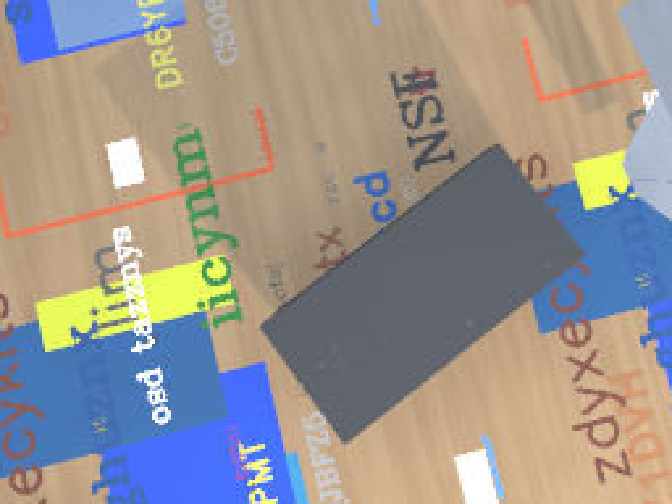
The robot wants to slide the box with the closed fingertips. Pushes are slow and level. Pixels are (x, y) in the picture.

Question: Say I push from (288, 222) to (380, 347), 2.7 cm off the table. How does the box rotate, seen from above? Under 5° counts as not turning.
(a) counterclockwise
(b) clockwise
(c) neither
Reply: a
